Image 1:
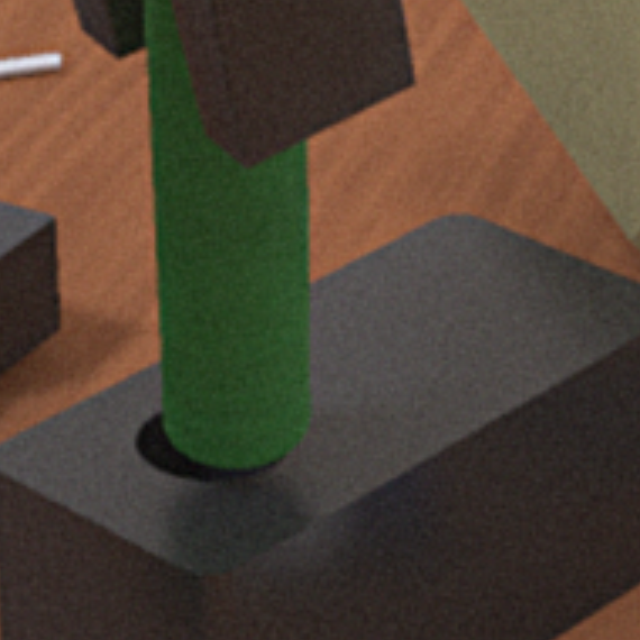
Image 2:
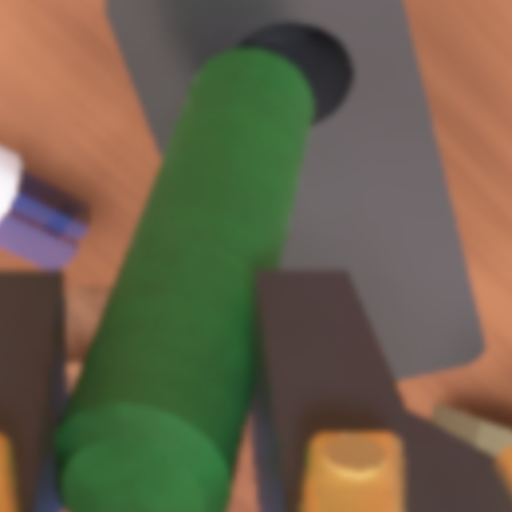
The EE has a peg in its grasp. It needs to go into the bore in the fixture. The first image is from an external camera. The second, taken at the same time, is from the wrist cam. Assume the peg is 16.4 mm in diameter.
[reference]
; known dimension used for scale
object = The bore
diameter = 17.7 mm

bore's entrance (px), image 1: (213, 439)
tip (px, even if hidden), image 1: (237, 427)
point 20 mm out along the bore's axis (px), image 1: (209, 283)
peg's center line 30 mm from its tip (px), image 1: (231, 226)
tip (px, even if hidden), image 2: (252, 98)
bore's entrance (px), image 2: (287, 78)
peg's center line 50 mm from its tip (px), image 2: (183, 326)
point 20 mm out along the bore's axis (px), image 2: (304, 169)
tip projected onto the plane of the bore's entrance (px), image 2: (249, 80)
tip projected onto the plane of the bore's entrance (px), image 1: (237, 459)
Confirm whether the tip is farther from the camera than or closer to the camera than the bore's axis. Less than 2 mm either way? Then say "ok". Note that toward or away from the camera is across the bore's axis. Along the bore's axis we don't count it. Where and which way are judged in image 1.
closer
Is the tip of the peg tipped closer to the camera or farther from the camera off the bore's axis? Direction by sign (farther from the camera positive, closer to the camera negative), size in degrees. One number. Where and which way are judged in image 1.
15
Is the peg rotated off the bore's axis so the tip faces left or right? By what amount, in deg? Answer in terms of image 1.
0°
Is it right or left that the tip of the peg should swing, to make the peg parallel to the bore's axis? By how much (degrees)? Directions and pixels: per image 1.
0°
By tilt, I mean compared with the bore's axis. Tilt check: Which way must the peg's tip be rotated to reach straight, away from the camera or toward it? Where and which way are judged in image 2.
The tip must be rotated 9° toward the camera.
